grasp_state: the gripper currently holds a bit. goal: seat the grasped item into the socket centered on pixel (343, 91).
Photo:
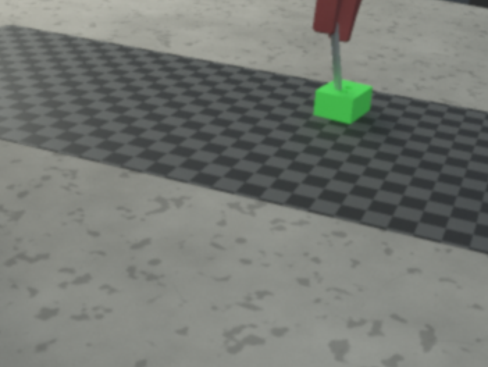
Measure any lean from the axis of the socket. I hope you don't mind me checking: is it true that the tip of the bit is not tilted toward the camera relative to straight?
Yes

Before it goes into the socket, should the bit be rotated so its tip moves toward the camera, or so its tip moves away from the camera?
It should be rotated so its tip moves toward the camera.

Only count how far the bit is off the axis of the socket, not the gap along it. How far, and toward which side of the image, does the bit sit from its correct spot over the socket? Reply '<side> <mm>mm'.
left 3.5mm

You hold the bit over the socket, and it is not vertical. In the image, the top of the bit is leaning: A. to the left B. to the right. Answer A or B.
A

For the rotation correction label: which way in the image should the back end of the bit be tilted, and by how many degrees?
Right, 7°

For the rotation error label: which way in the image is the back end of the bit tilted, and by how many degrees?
Left, 7°
